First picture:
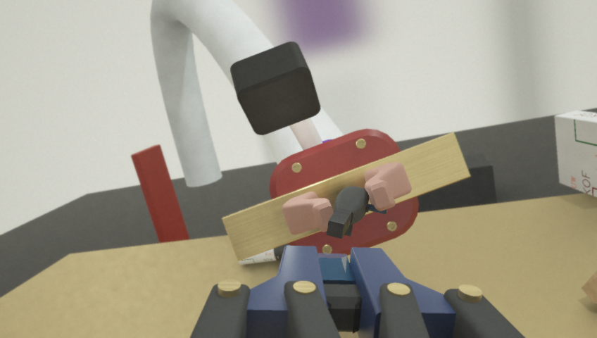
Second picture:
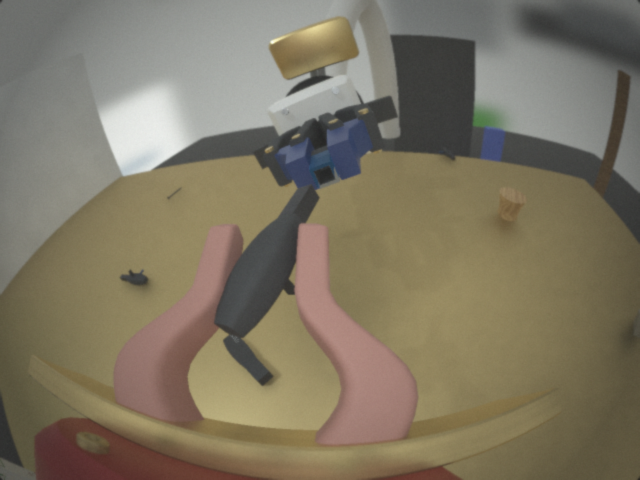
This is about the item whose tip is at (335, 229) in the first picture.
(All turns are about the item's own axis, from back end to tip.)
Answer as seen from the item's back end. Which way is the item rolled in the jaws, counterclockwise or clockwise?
counterclockwise
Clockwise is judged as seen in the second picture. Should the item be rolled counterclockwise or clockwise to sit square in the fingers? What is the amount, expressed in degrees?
clockwise, 29.6°
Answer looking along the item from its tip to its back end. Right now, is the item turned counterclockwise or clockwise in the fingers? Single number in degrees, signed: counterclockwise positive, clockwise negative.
-29.6
